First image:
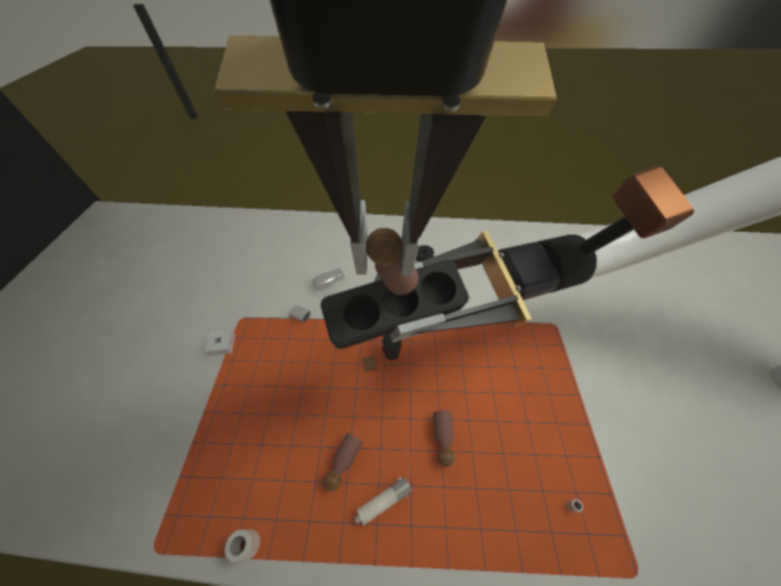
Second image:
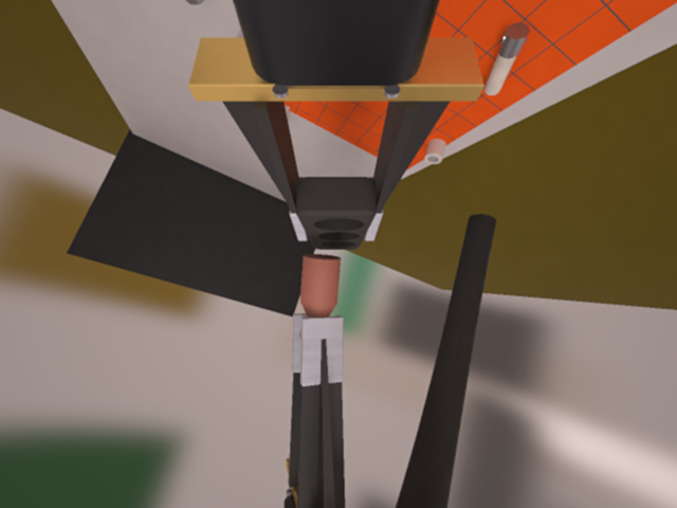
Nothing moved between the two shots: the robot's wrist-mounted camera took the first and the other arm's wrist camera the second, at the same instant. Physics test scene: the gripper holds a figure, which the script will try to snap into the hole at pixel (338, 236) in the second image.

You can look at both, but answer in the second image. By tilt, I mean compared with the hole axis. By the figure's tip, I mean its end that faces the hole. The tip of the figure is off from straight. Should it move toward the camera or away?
away
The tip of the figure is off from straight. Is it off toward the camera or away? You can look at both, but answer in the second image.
toward
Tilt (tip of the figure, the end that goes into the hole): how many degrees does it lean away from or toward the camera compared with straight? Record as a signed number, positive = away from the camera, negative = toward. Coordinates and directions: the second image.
-14°
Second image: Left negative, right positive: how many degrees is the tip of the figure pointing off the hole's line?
4°
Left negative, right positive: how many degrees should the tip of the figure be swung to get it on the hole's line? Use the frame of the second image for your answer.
-4°
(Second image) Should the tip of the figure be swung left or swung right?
It should be swung left.
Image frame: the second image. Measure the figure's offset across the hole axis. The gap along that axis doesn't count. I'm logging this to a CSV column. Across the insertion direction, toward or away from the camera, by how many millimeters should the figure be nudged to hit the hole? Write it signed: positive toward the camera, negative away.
-3.7
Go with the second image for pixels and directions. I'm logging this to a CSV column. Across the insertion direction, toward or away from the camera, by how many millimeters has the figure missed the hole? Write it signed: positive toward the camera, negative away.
3.7
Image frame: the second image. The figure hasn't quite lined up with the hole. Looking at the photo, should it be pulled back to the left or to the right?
It should be pulled back to the right.
